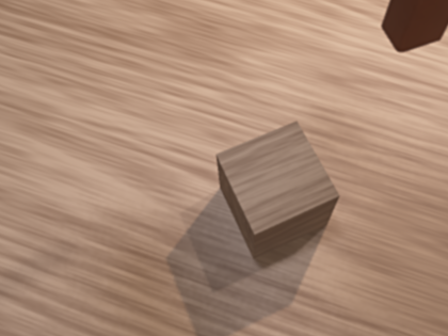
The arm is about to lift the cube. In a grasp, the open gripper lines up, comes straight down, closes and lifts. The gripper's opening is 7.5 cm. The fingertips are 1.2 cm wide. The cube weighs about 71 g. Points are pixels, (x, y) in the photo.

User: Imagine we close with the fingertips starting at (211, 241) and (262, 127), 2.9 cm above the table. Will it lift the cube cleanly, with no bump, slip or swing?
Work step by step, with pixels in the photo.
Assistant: Way in: clear.
The fingers overlap it by 2.0 cm from their tips.
They meet a corner or a slope.
That's too steep for friction to hold.
Answer: No.
